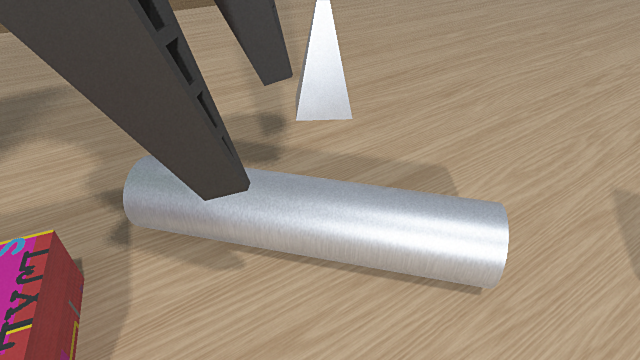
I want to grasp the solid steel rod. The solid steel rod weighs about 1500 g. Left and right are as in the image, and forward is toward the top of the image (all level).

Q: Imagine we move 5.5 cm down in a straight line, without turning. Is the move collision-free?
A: Yes
